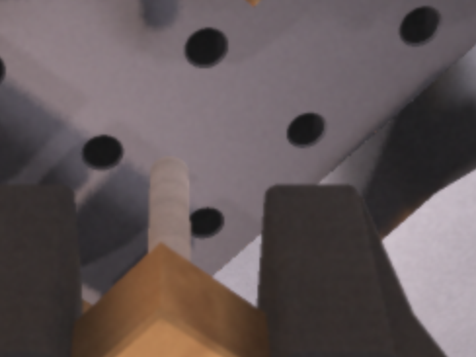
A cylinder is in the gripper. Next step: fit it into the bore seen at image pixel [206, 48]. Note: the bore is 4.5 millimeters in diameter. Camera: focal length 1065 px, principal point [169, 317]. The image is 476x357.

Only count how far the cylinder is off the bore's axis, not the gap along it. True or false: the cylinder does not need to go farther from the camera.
True

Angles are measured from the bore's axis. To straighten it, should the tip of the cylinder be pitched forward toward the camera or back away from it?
The tip should be pitched forward toward the camera.

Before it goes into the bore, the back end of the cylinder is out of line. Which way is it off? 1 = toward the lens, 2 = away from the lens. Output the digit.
1

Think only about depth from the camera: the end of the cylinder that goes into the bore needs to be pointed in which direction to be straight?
Toward the camera

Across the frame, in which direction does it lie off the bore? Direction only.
left

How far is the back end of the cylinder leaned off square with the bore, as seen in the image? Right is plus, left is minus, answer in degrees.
-9°

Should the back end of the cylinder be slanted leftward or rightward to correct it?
It should be slanted rightward.

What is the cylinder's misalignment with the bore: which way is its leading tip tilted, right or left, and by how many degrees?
Right, 9 degrees
